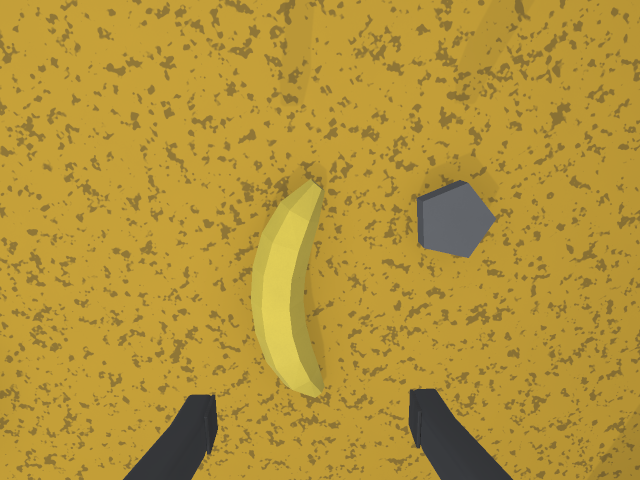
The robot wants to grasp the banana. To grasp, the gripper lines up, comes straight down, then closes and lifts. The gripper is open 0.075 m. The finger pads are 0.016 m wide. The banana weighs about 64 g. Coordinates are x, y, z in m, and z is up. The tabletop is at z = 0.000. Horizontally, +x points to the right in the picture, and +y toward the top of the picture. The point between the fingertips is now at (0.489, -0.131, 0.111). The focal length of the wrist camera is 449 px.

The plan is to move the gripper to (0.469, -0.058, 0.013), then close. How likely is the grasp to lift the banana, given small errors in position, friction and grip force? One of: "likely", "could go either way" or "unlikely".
unlikely

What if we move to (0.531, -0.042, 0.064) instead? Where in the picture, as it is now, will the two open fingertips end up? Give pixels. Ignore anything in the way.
(321, 168) and (489, 165)

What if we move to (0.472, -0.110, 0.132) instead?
(147, 396) and (374, 390)

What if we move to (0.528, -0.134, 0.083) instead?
(315, 377) and (479, 373)

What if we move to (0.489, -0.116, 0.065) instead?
(234, 324) and (389, 321)

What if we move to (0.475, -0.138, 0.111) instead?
(180, 427) and (371, 422)

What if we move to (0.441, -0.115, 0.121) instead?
(70, 391) and (282, 386)
